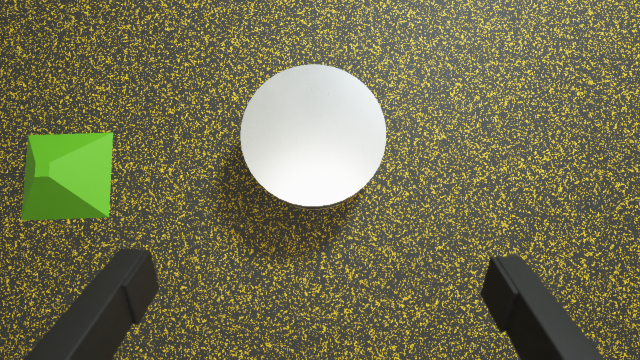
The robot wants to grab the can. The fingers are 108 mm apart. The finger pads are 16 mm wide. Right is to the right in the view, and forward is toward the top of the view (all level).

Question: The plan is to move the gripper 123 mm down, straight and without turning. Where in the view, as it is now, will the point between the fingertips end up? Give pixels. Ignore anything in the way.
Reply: (320, 253)

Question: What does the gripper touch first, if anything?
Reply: The table

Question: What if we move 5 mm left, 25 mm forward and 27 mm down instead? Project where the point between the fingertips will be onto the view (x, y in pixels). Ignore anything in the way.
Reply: (307, 203)

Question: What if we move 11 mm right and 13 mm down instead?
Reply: (349, 268)
